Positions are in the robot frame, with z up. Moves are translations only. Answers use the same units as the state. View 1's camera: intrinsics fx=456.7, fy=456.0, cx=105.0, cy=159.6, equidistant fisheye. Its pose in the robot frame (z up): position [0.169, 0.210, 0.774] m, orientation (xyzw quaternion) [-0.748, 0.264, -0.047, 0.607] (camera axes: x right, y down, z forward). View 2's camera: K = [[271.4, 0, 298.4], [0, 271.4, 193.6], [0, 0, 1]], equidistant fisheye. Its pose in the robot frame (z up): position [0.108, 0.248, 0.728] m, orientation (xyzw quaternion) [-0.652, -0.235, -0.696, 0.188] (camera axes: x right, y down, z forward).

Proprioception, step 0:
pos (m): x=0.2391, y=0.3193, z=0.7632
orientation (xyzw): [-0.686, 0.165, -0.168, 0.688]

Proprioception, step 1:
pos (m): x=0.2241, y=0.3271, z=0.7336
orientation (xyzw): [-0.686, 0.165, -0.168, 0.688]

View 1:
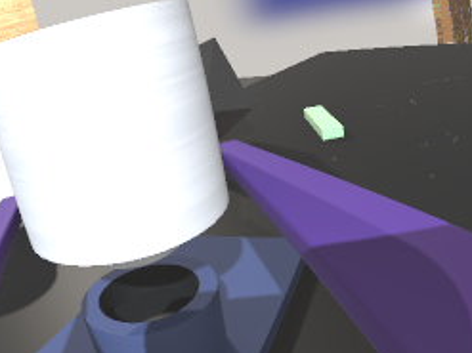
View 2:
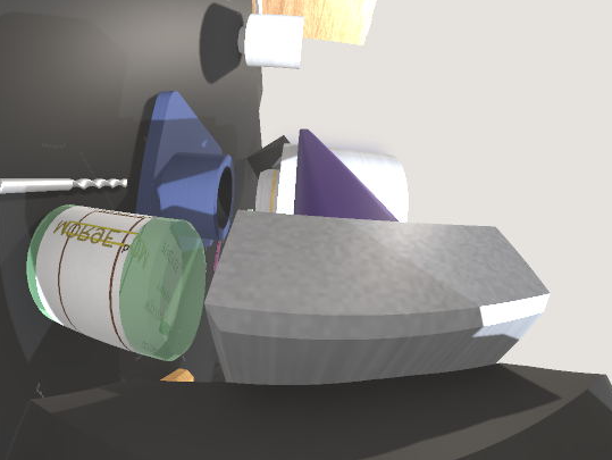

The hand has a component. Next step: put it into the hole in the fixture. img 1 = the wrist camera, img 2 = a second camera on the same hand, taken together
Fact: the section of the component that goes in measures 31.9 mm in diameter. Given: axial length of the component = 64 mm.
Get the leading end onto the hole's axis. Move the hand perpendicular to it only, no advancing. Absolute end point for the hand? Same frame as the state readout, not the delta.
x=0.2241, y=0.3271, z=0.7336
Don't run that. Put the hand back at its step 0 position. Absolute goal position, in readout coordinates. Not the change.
x=0.2391, y=0.3193, z=0.7632
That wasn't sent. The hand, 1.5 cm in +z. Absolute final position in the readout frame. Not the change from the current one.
x=0.2241, y=0.3271, z=0.7486
